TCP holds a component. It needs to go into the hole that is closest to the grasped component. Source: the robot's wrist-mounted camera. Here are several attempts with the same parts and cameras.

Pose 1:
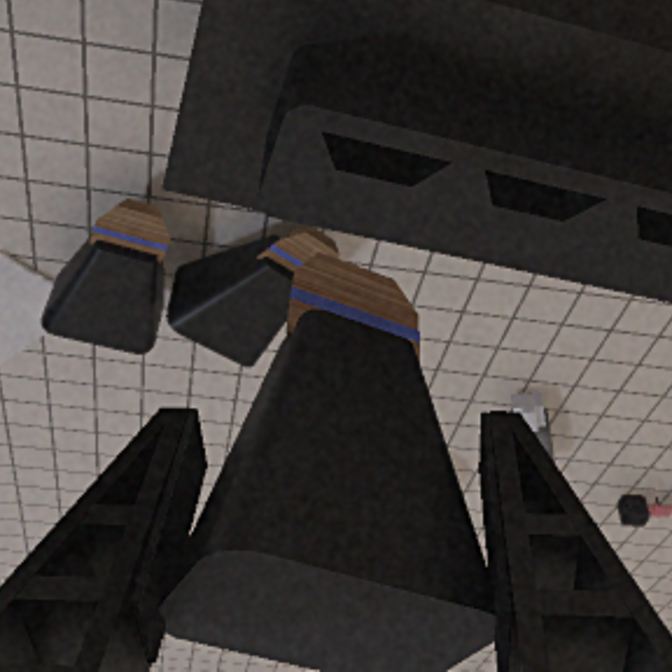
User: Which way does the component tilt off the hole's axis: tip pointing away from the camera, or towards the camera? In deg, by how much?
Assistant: Away, 2°

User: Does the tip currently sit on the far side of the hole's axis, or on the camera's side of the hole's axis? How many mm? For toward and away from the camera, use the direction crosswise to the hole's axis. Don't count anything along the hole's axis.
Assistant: Far side, 2 mm

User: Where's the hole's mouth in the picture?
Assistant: [380, 163]

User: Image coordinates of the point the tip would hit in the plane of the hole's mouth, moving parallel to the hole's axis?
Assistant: [353, 172]

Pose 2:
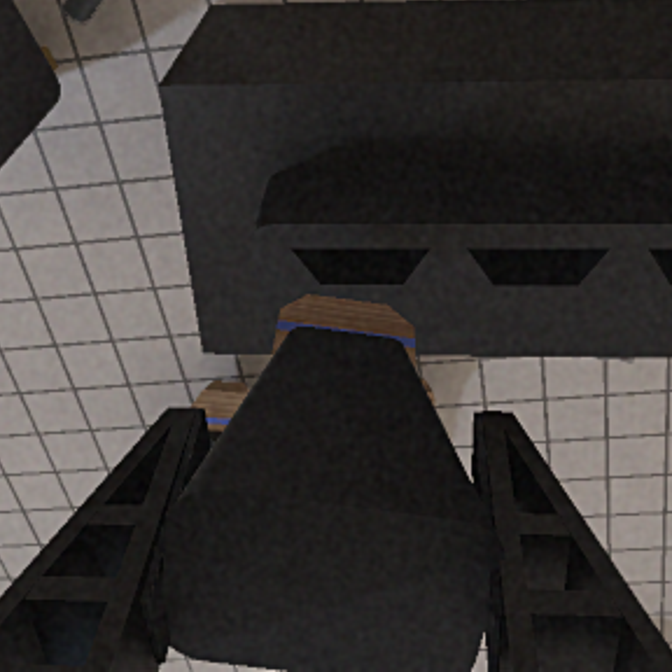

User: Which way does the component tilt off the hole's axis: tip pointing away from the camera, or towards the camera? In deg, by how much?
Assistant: Away, 5°

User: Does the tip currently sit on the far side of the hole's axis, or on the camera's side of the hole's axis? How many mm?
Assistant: 0 mm

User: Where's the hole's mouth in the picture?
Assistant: [360, 266]

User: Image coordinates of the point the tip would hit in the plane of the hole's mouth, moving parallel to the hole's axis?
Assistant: [350, 266]

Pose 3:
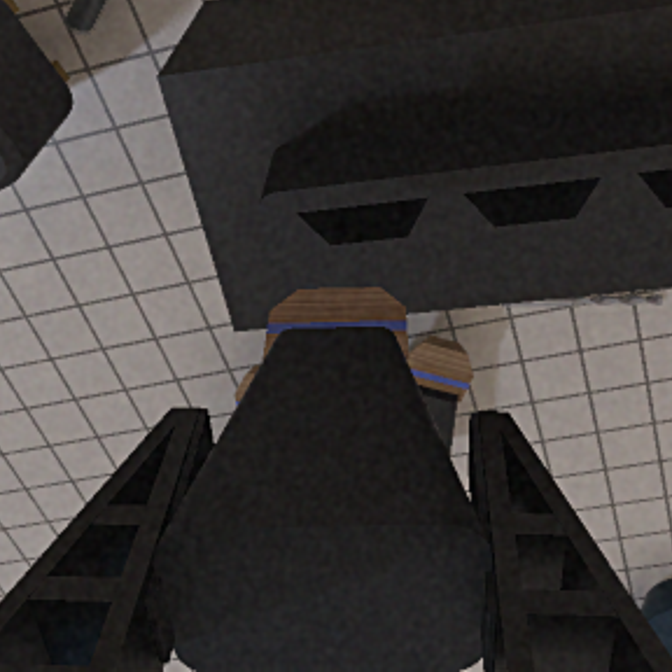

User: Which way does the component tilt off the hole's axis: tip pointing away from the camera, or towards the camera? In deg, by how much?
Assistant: 0°

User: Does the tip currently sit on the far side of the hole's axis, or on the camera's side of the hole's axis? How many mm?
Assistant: Far side, 1 mm

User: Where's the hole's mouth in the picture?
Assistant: [365, 223]

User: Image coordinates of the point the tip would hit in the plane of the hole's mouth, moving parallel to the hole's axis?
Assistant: [346, 226]

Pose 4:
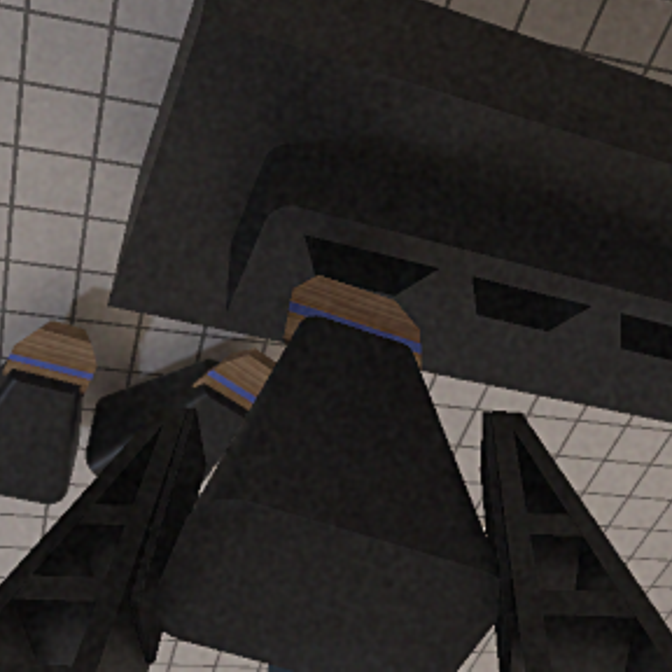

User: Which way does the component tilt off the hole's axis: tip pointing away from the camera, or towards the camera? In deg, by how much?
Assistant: Away, 5°

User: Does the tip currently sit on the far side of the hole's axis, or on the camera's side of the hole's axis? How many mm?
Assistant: 0 mm

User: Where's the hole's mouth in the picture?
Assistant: [364, 269]

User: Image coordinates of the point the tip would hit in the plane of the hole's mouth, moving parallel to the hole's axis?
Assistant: [350, 273]
